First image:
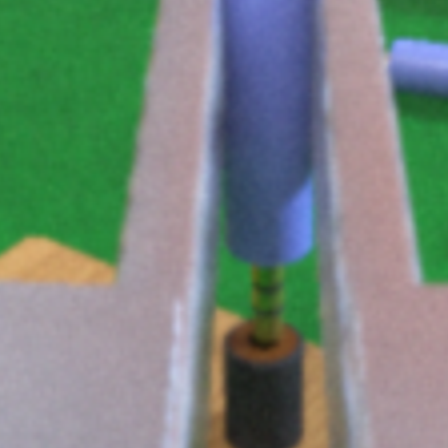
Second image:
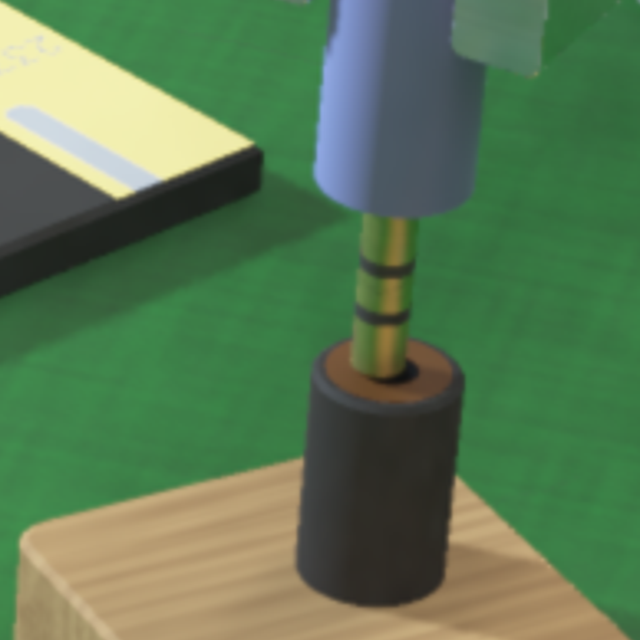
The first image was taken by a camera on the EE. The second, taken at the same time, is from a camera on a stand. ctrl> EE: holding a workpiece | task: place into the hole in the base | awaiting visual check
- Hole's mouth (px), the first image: (263, 340)
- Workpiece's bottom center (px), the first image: (268, 336)
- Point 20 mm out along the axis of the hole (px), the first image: (263, 201)
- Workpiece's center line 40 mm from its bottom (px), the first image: (268, 38)
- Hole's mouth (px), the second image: (389, 369)
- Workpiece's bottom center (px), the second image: (377, 369)
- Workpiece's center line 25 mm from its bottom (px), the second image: (410, 22)
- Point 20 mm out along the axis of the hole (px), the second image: (415, 94)
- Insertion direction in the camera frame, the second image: [-0.12, 0.86, 0.50]
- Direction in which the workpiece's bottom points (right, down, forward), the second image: [-0.12, 0.86, 0.50]
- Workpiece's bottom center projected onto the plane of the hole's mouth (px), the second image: (377, 371)
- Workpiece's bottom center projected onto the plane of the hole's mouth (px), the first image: (268, 337)
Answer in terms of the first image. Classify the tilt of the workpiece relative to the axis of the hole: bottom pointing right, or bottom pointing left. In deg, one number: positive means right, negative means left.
0
